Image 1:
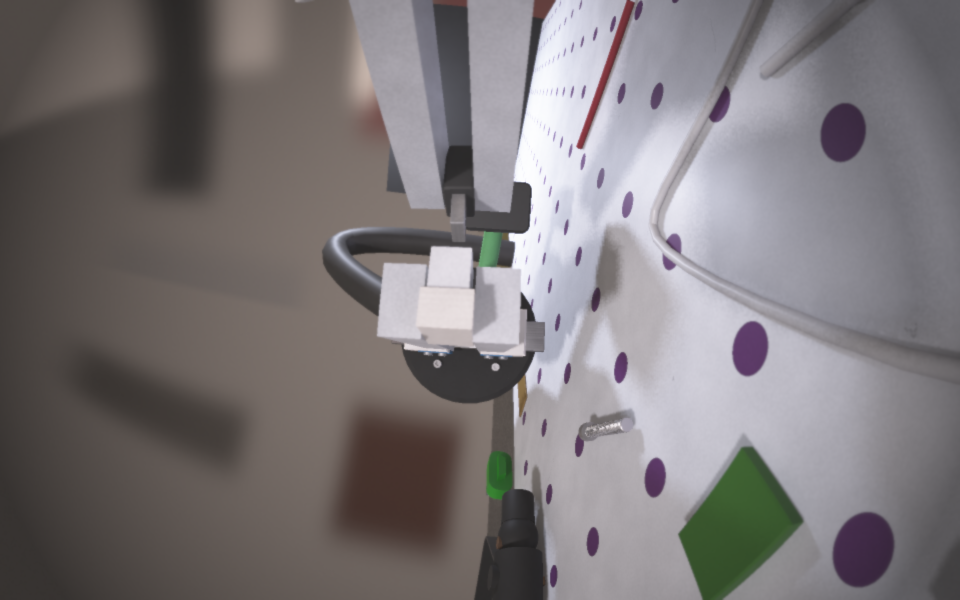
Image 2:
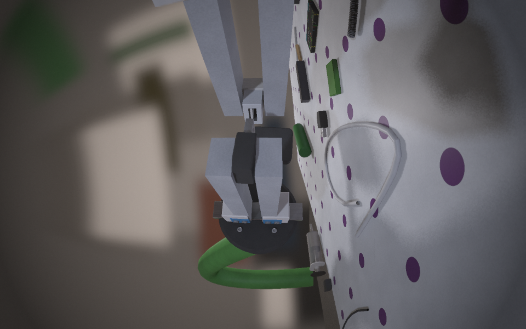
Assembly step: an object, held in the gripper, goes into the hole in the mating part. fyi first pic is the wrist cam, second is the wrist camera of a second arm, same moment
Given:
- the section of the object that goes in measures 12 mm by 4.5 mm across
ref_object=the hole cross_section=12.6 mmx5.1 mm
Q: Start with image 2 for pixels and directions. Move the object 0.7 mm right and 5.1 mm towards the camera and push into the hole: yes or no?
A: No. That move goes the wrong way. Swing the object's rear end 3° right and 3° away from the camera, pivoting on its leading end. Shift the object 0.7 mm right and 5.1 mm away from the camera. Then guide it straight in.

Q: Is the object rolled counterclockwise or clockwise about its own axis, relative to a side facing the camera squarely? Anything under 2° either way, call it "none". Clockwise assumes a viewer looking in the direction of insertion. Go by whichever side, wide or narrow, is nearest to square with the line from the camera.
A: Counterclockwise
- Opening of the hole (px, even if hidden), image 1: (454, 260)
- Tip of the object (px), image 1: (458, 232)
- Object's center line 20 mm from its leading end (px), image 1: (460, 186)
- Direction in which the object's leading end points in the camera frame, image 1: [-0.02, 0.93, -0.37]
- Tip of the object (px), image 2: (250, 125)
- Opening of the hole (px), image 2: (252, 114)
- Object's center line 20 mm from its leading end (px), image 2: (246, 154)
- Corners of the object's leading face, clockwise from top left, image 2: (245, 118), (253, 118), (255, 132), (247, 131)
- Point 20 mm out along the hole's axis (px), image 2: (250, 141)
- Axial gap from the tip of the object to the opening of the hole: 12.5 mm
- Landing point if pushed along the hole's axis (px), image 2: (252, 109)
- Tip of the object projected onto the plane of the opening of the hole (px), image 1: (455, 267)
